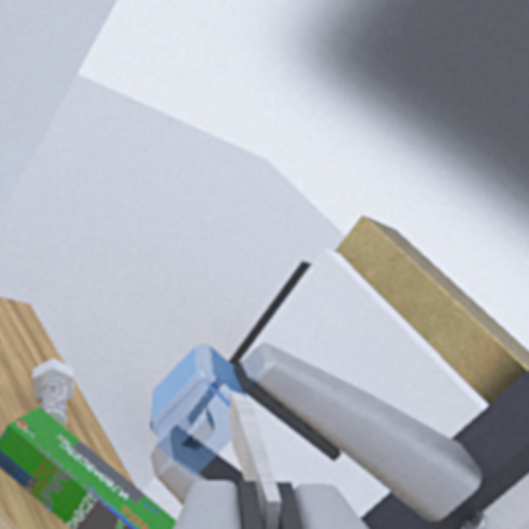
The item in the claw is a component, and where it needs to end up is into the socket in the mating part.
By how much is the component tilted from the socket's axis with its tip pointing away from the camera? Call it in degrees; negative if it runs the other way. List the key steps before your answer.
If it were straight, the component would be seen about 23° from end-on
It's seen about 25° from end-on
Its tail end leans 25 - 23 = 2° away from the camera, so its tip points toward the camera
=> -2
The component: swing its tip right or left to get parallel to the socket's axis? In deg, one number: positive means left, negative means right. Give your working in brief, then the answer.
Tip at (236, 406)
30 mm back along its center line: (268, 505)
If it were straight, that would be at (250, 502)
The difference has a component of 18.5 px right
At about 8.23 px/mm, that's 18.5 / 8.23 = 2.2 mm
Its tail end leans asin(2.2 / 30) = 4° that way, so its tip points left
=> -4
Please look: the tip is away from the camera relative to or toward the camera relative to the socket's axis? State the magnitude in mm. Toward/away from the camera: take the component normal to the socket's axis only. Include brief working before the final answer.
Tip at (236, 406), socket at (199, 437)
Gap along the axis ≈ 9.8 mm
Pushed straight in, it lands at (232, 383)
Its miss has a component of 50.8 px toward the camera
Scale that way ≈ 5.56 px/mm
Offset = 50.8 / 5.56 = 9.1 mm
=> toward, 9.1 mm
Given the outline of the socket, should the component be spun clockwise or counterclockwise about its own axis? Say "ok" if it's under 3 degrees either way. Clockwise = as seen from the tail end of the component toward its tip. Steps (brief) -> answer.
Across its tip, its midline runs from (229, 406) to (242, 406)
Matched to the socket, that would run from (231, 402) to (240, 410)
So it's rolled about 41° counterclockwise
=> clockwise
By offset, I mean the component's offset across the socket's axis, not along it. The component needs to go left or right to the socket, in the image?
Left
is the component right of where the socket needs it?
yes
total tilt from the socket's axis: 5 degrees
